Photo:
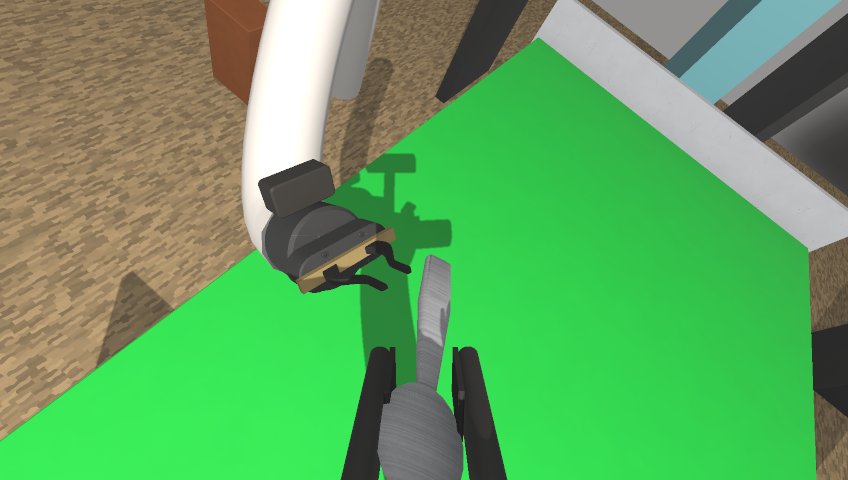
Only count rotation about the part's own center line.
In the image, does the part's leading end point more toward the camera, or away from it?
away
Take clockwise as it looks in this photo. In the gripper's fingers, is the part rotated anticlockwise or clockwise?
clockwise
